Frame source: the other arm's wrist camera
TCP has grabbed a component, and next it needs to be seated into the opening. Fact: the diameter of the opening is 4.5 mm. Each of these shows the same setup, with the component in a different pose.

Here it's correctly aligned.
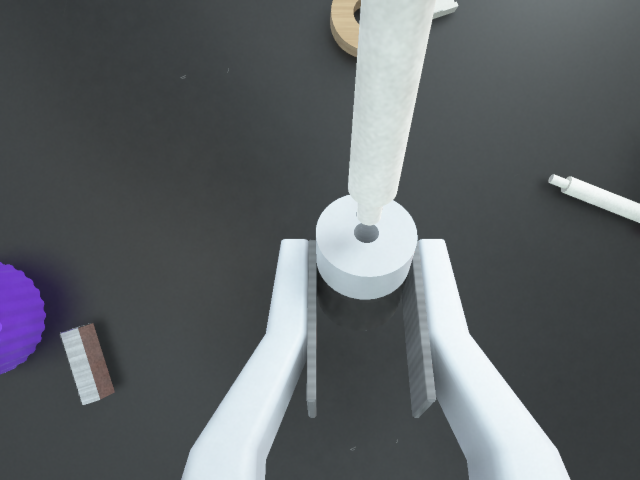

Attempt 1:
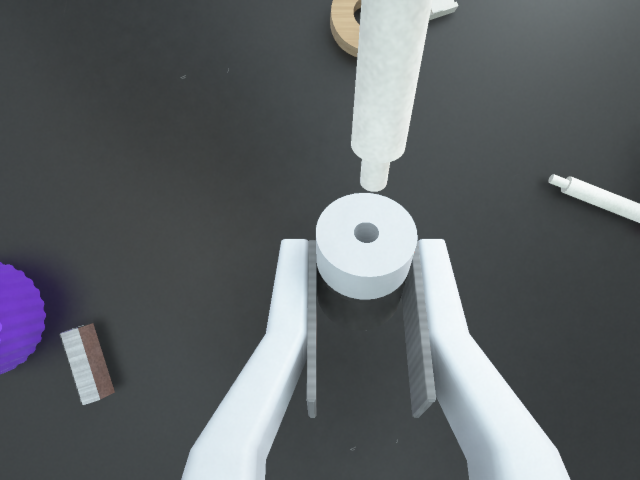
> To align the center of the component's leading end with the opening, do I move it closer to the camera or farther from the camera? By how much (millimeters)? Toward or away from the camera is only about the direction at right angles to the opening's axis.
0 mm
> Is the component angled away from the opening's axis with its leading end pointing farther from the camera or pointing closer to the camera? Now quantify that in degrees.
closer, 5.6°

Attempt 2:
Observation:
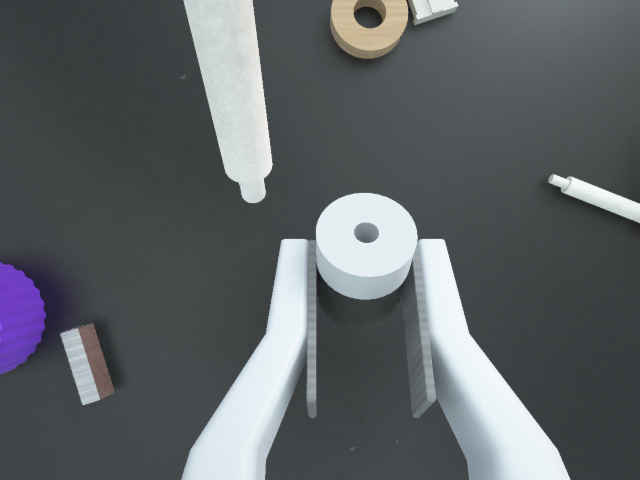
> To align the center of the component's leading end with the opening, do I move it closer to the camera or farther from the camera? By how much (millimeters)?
closer, 5 mm
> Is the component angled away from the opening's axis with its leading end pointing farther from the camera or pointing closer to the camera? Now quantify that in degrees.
0.0°

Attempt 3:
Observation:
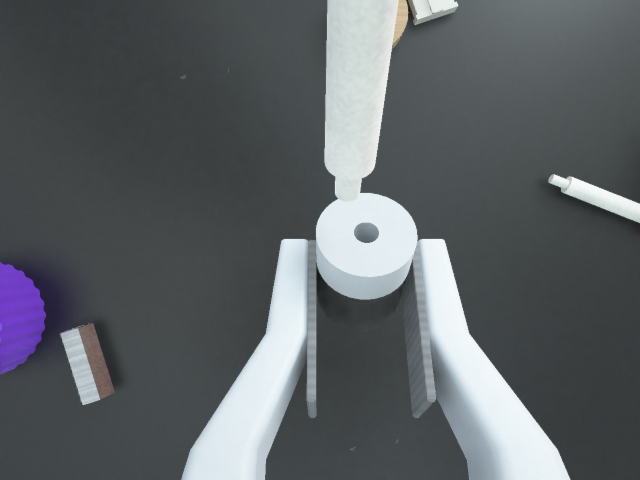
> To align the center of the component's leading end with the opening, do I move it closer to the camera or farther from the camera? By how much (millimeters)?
closer, 1 mm
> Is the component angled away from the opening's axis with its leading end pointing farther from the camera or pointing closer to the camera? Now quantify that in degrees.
closer, 0.7°

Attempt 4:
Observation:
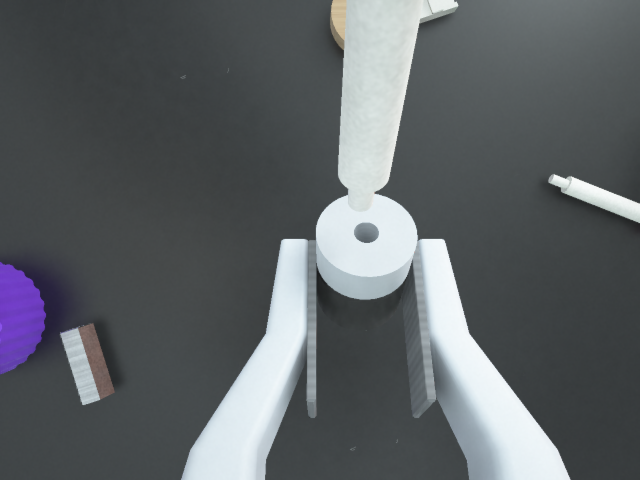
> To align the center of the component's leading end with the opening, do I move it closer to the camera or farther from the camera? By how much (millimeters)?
0 mm
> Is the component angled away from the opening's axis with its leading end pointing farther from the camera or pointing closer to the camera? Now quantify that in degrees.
farther, 1.9°

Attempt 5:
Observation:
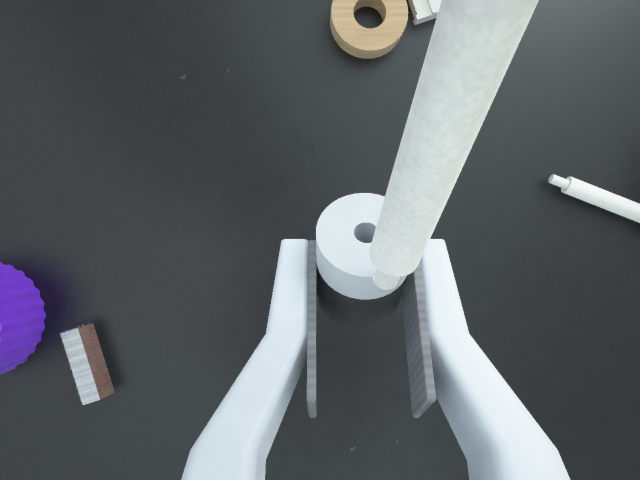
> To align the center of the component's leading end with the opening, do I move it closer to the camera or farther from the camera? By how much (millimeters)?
farther, 9 mm
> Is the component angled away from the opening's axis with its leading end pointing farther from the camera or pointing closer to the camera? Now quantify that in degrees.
closer, 2.4°
